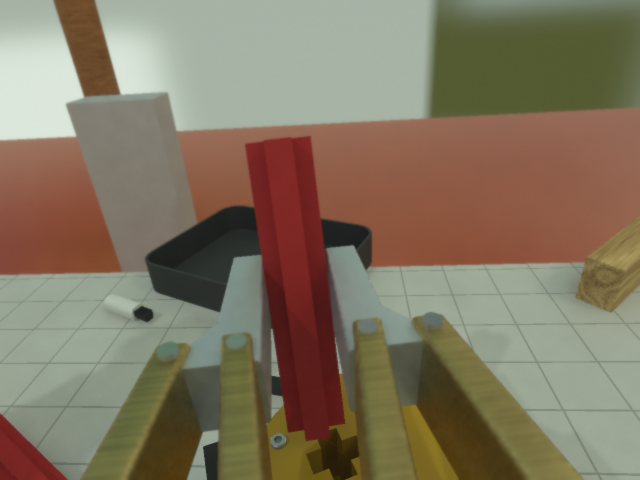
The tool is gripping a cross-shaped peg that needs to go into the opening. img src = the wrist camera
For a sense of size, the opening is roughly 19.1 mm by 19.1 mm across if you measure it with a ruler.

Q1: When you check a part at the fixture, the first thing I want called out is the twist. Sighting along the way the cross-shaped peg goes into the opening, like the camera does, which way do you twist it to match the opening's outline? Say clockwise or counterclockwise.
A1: counterclockwise

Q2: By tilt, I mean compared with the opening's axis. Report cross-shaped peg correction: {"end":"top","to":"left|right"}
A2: {"end":"top","to":"right"}

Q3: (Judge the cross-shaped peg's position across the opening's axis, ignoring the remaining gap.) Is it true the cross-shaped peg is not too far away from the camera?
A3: No

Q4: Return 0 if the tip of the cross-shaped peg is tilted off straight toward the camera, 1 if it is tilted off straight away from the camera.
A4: 0

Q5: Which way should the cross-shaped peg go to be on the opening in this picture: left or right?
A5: right

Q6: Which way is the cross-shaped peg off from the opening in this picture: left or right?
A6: left

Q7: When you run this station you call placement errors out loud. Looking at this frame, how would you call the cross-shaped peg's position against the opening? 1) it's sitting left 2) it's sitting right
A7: 1
